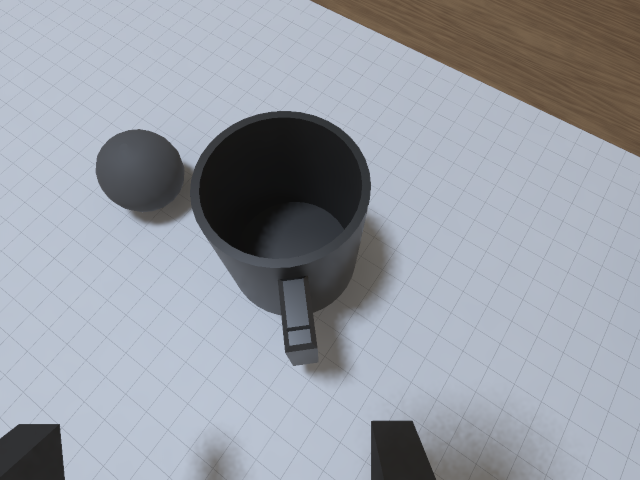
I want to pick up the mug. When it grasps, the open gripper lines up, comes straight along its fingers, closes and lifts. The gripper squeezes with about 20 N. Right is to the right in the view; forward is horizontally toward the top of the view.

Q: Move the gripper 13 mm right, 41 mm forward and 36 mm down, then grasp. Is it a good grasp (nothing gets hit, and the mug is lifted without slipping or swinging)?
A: Yes.
